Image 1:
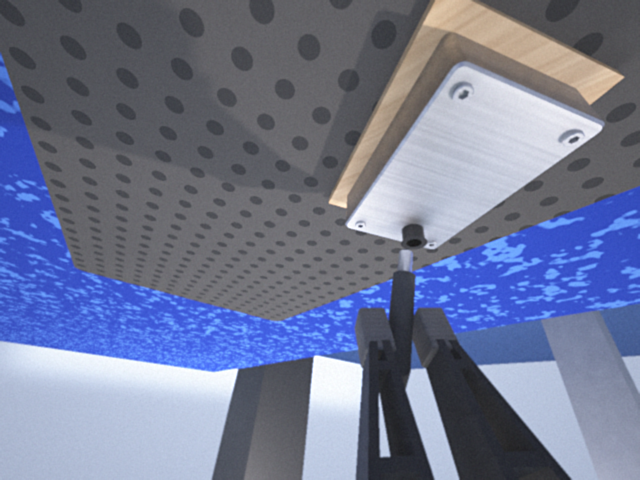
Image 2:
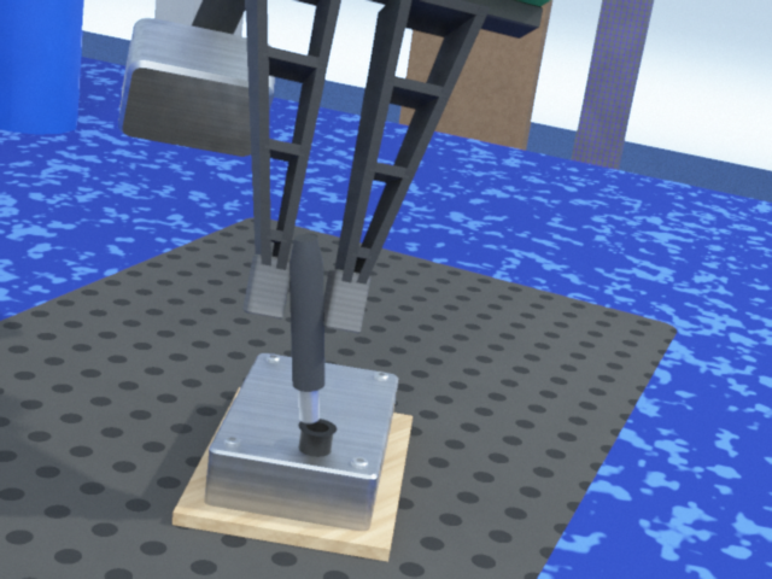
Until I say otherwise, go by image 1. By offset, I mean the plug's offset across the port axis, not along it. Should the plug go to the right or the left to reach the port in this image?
The right

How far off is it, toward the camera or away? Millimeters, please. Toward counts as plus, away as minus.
-1.1 mm

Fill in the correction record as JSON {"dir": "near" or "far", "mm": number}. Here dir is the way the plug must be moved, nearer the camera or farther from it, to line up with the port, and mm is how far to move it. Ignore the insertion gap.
{"dir": "near", "mm": 1.1}

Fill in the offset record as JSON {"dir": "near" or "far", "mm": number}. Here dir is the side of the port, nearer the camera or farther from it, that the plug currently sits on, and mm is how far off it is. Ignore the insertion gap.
{"dir": "far", "mm": 1.1}

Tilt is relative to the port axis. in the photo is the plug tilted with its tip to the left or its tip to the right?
right

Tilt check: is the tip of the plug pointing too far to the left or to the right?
right
